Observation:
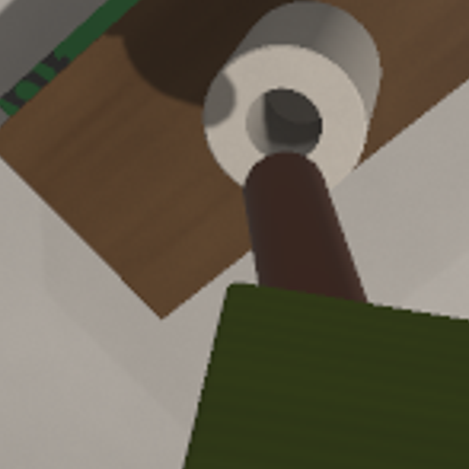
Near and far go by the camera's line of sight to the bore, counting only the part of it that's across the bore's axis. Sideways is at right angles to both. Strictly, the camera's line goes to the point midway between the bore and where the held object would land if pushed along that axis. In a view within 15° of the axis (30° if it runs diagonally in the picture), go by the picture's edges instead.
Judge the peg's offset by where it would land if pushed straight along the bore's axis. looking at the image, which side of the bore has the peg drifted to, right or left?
right

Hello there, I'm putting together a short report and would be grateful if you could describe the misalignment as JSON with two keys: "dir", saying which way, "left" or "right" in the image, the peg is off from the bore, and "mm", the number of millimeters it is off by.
{"dir": "right", "mm": 3}

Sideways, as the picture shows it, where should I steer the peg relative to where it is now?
Further left

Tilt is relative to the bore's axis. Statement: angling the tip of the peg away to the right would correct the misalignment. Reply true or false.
true

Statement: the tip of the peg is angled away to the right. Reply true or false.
false

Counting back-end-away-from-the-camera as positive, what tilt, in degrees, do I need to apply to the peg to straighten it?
6 degrees

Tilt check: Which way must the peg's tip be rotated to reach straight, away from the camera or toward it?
The tip must be rotated 6° toward the camera.
